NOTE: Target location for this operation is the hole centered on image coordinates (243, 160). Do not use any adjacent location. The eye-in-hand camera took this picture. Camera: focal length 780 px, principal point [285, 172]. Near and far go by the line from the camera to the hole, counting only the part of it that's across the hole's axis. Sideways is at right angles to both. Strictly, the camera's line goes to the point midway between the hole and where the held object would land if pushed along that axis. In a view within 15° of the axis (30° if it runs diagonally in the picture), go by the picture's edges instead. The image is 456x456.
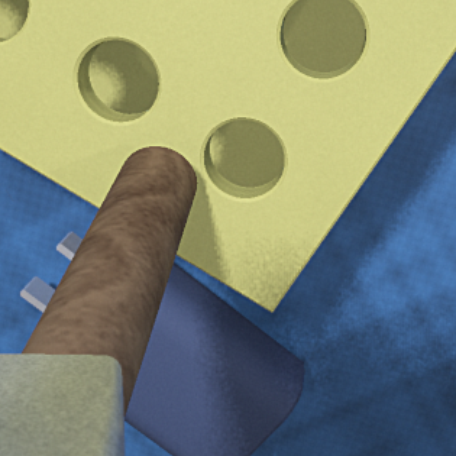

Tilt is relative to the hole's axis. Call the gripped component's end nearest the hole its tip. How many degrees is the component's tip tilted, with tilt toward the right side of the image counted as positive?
-6°

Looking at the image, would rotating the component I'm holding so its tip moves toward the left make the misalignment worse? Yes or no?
Yes

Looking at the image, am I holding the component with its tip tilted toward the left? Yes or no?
Yes

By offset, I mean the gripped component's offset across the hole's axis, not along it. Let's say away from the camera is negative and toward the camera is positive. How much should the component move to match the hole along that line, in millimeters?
+7.6 mm

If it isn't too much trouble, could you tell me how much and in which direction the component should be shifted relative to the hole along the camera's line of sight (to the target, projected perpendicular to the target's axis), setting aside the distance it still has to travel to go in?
7.6 mm toward the camera

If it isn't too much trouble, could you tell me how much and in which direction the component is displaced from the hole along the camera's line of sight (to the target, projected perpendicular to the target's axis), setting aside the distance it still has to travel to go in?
7.6 mm away from the camera

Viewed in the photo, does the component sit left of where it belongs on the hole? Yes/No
Yes

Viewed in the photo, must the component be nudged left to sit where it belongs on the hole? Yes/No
No

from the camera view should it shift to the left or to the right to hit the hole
to the right

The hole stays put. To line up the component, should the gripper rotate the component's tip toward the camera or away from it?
Rotate the tip 6° away from the camera.
